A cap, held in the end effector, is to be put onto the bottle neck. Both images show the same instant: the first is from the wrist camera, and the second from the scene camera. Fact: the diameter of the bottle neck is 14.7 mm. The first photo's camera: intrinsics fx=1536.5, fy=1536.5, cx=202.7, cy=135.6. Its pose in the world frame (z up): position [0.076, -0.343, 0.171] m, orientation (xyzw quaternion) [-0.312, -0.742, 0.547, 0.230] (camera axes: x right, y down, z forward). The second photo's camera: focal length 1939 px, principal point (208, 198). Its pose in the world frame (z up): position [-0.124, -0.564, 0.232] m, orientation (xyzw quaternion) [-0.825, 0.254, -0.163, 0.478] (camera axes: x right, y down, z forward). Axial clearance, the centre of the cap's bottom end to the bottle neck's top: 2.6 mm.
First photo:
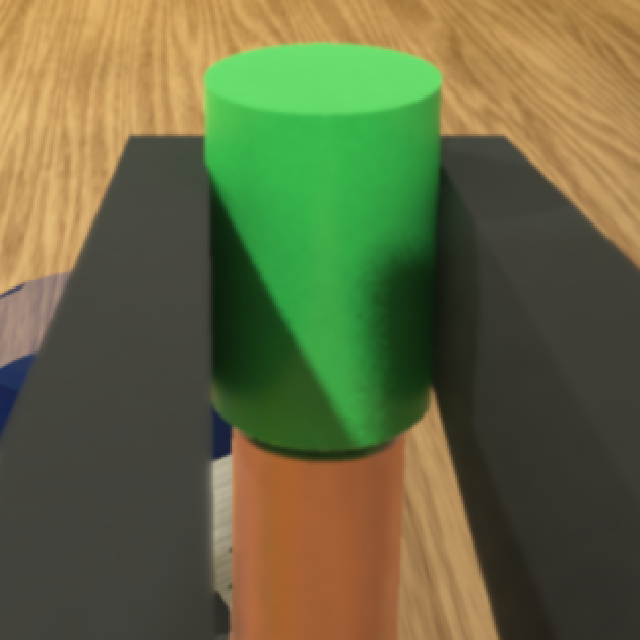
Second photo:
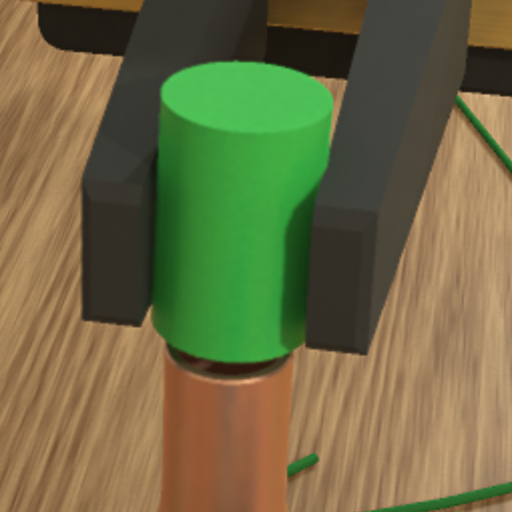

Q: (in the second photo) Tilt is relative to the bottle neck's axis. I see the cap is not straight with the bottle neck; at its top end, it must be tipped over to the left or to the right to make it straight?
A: It must be tipped to the left.
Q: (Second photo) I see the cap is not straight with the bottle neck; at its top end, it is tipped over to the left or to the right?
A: It is tipped to the right.
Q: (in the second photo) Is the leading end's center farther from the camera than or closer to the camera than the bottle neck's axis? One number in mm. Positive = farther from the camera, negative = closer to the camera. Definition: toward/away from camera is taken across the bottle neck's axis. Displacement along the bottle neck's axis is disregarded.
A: 1.1
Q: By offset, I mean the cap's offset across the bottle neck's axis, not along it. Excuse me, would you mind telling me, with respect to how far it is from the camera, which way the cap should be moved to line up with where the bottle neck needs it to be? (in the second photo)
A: Nearer the camera
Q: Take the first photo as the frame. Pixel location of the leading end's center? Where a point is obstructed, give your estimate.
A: (320, 394)
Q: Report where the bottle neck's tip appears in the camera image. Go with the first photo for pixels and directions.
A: (319, 416)
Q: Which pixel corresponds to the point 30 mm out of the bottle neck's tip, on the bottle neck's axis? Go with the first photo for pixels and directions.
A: (327, 72)
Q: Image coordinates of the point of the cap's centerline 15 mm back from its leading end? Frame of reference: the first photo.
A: (321, 228)
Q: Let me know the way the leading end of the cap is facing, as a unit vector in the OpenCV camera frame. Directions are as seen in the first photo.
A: [0.02, 0.94, 0.34]
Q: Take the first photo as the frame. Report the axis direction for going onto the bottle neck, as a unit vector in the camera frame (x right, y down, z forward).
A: [0.00, 0.96, 0.30]
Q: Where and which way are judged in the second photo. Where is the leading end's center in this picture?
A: (231, 320)
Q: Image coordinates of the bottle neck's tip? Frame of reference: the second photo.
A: (229, 344)
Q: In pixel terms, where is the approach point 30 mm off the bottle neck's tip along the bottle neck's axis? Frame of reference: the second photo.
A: (238, 107)
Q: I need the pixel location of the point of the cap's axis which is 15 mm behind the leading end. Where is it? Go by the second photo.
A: (239, 202)
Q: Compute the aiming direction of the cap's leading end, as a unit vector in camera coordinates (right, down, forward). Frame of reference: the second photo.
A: [-0.05, 0.89, 0.46]
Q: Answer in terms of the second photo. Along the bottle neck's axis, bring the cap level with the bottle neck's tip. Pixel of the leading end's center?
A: (231, 339)
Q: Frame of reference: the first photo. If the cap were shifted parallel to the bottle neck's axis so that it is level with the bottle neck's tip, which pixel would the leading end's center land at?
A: (319, 422)
